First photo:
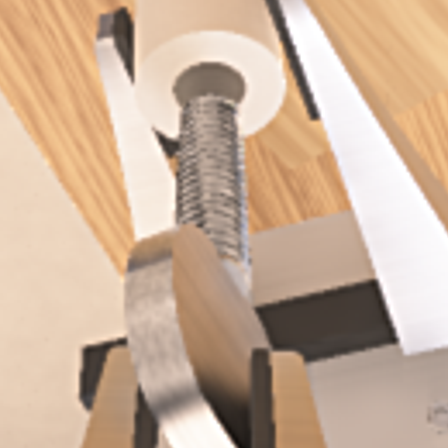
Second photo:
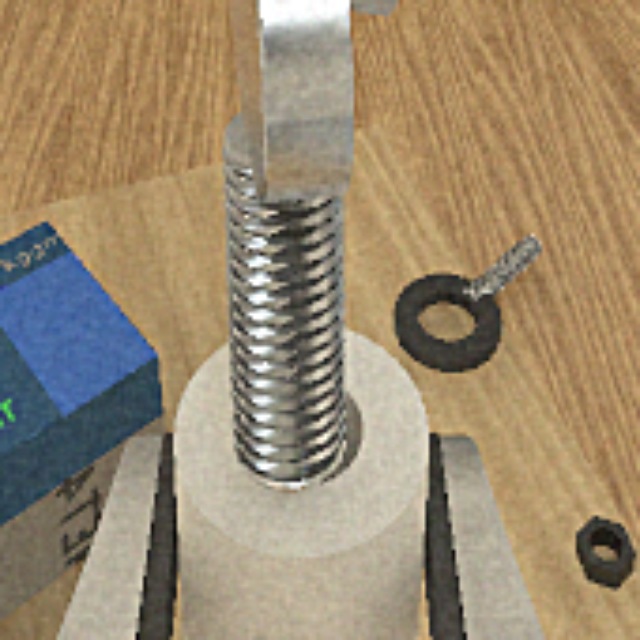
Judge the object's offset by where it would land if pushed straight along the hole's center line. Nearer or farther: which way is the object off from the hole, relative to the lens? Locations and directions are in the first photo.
Farther
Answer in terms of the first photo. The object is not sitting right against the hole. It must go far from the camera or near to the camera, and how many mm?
Near to the camera, by 3.7 mm.
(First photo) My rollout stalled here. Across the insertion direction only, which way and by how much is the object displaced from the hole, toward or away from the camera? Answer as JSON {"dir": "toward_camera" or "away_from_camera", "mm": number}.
{"dir": "away_from_camera", "mm": 3.7}
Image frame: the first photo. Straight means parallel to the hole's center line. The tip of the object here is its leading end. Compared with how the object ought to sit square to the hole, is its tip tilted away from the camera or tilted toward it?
Away from the camera
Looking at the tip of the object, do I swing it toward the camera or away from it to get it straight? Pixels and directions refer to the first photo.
Toward
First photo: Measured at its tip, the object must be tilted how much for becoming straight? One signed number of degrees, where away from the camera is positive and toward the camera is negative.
-6.5°
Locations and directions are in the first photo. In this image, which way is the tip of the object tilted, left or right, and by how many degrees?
Right, 2.8 degrees
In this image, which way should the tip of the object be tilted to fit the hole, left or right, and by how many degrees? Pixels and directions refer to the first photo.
Left, 2.8 degrees
